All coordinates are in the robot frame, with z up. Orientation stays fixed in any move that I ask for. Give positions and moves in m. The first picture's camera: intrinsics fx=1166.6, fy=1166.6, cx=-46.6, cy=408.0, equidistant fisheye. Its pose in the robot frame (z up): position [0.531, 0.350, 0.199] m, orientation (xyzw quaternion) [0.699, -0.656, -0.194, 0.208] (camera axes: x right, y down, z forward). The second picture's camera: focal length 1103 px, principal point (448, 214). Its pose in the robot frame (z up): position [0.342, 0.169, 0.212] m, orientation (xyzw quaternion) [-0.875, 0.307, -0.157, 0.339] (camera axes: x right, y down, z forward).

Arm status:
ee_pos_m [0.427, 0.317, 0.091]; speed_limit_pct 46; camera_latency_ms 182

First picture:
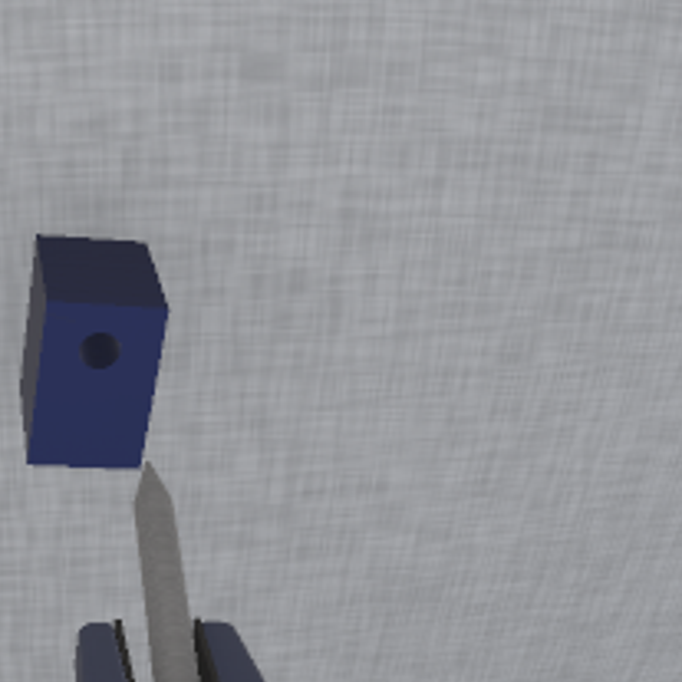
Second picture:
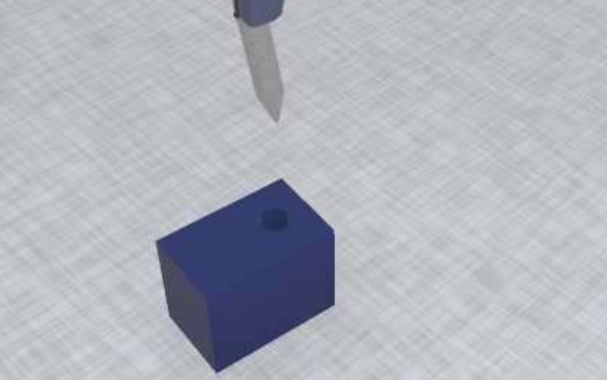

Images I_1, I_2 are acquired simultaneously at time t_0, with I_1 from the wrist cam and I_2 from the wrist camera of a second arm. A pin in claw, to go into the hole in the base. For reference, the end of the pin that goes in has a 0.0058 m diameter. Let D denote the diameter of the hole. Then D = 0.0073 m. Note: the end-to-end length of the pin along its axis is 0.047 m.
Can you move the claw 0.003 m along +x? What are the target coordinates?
[0.430, 0.317, 0.091]
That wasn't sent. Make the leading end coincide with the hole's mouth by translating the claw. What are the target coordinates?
[0.427, 0.321, 0.058]
